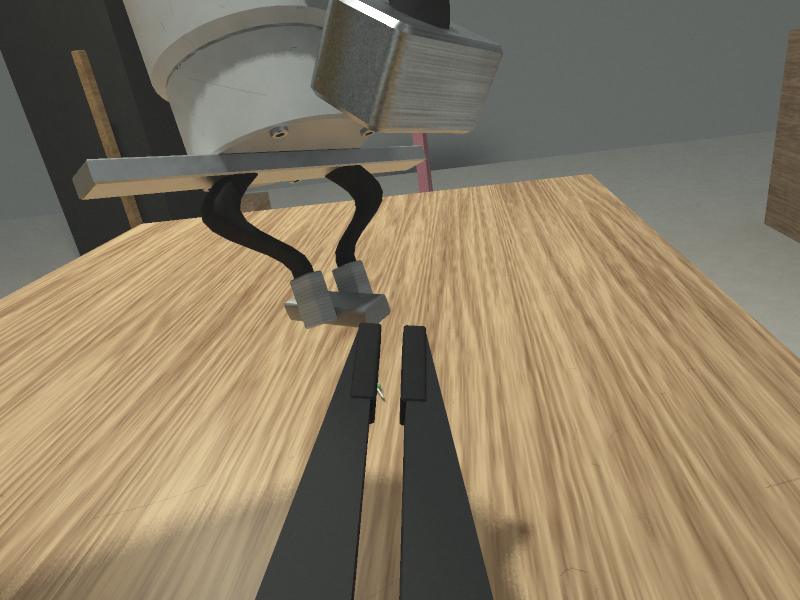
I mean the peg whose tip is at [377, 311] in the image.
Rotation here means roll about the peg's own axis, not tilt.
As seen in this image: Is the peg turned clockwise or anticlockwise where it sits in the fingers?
Anticlockwise
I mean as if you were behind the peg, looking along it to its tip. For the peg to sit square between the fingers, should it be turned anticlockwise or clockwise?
Anticlockwise
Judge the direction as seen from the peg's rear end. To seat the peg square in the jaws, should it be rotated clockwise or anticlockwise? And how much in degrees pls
Anticlockwise, 17°
